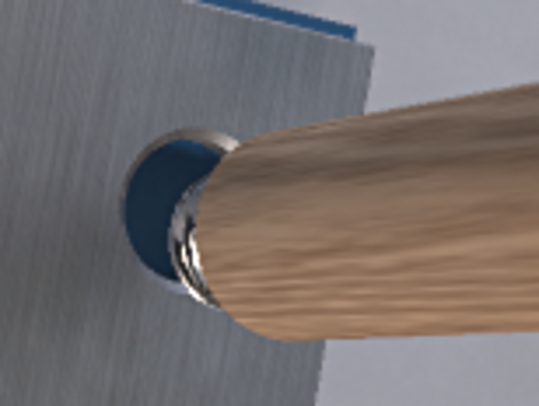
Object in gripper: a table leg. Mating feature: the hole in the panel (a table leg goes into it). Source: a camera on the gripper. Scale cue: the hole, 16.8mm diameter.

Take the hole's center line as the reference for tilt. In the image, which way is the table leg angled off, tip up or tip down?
Tip down

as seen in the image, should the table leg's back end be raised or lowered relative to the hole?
it should be lowered.

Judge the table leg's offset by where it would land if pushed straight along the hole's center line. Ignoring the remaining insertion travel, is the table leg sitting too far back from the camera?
No.

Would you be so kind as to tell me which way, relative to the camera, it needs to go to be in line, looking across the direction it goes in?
Away from the camera

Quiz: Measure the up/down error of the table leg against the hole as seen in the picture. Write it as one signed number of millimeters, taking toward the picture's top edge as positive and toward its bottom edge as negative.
-3.1 mm

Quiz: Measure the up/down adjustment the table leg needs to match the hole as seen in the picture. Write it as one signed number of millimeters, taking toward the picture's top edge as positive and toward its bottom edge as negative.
+3.1 mm
